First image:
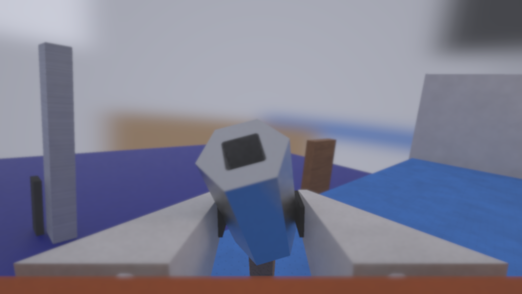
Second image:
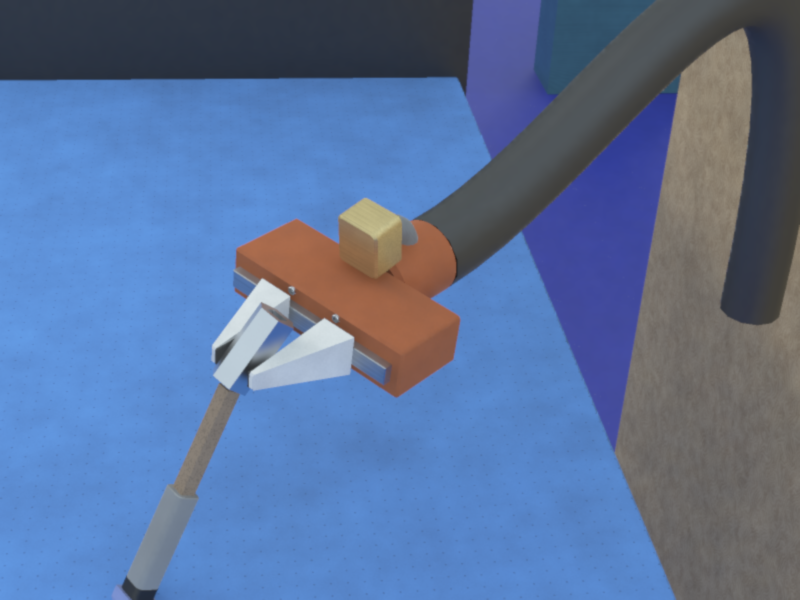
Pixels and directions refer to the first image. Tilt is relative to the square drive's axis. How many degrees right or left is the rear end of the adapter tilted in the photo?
8° left.

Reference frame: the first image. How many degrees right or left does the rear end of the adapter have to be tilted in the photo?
8° right.

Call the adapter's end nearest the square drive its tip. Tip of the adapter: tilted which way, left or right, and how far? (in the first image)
8° to the right

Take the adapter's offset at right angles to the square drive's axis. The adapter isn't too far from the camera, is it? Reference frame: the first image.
Yes, it is.

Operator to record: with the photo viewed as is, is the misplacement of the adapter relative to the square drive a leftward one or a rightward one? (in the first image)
Rightward

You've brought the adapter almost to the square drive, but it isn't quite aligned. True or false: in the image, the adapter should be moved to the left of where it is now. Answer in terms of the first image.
True

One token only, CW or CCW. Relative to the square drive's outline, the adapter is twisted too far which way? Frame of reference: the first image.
CCW

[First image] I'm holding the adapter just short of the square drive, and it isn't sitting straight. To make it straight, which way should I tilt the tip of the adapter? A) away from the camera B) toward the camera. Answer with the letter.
B
